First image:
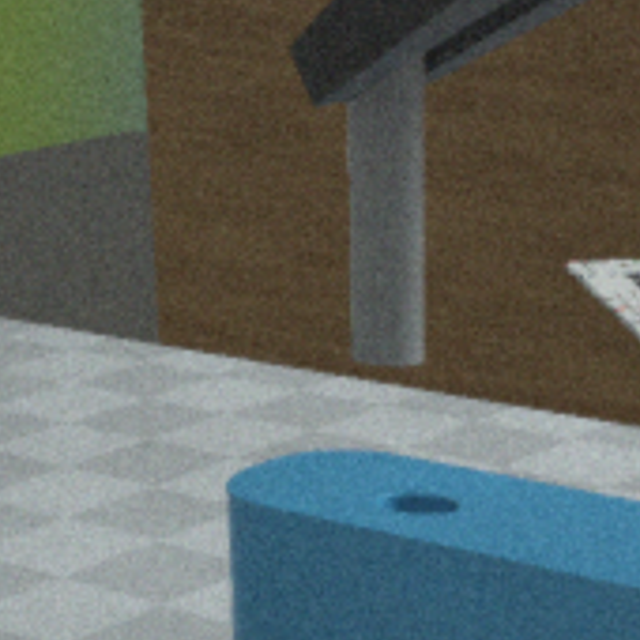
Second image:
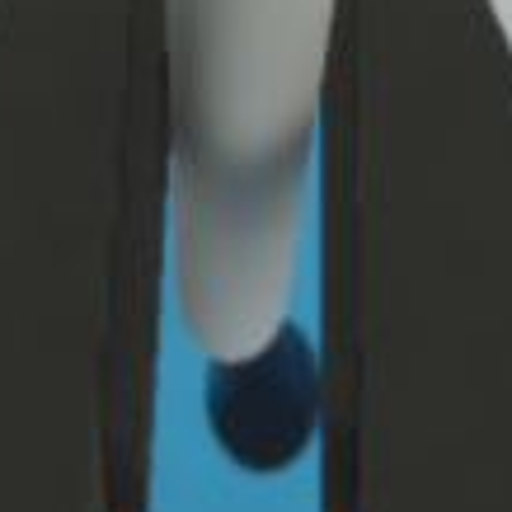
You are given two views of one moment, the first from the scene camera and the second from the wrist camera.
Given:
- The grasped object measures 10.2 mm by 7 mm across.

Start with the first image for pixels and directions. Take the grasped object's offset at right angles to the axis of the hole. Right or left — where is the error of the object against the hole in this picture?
Left

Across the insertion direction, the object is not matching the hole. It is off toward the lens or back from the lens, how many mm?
Back from the lens, 0.8 mm.

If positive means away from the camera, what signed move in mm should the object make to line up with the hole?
-0.8 mm

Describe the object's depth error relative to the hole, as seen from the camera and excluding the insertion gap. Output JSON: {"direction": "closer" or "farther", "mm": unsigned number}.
{"direction": "farther", "mm": 0.8}

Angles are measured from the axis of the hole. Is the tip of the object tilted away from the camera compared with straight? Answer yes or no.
no

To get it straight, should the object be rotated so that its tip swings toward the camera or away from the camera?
Away from the camera

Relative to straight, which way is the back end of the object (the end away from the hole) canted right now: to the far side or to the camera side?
Far side
